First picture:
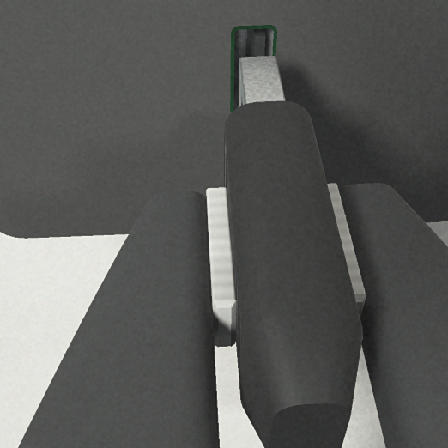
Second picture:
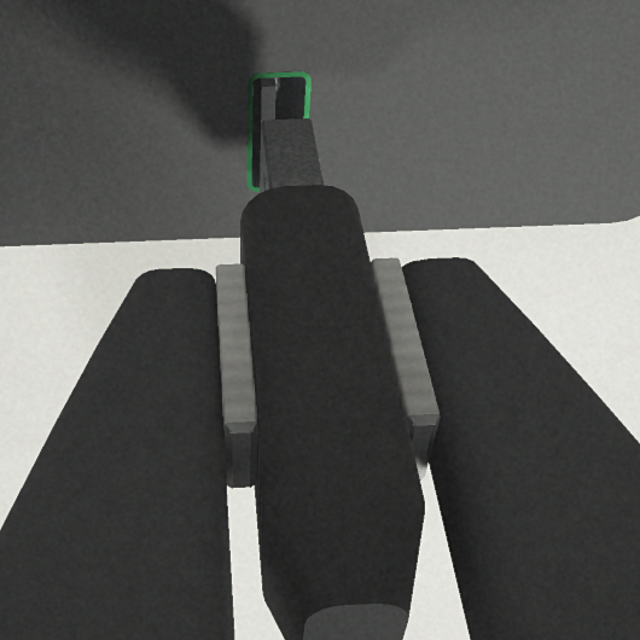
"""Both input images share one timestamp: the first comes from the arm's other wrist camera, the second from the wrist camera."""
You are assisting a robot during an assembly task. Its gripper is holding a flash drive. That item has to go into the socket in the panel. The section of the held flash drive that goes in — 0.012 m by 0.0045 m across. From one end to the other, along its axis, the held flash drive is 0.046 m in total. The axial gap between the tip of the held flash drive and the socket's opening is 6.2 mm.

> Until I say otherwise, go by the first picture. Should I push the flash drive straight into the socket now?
Yes. It's lined up and straight, so push it straight in.
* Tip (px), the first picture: (256, 98)
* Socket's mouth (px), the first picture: (252, 72)
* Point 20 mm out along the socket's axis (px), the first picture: (267, 169)
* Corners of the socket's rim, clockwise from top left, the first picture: (234, 29), (273, 28), (268, 111), (233, 112)
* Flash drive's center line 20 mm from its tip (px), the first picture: (272, 205)
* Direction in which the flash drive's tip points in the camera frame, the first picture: [-0.04, -0.74, 0.68]
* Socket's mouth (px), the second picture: (277, 134)
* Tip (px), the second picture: (283, 173)
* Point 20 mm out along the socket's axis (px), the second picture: (297, 271)
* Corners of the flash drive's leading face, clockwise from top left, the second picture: (260, 118), (311, 116), (304, 223), (258, 225)
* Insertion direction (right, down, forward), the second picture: [-0.04, -0.74, 0.68]
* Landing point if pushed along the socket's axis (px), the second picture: (278, 136)
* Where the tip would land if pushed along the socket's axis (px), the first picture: (252, 71)
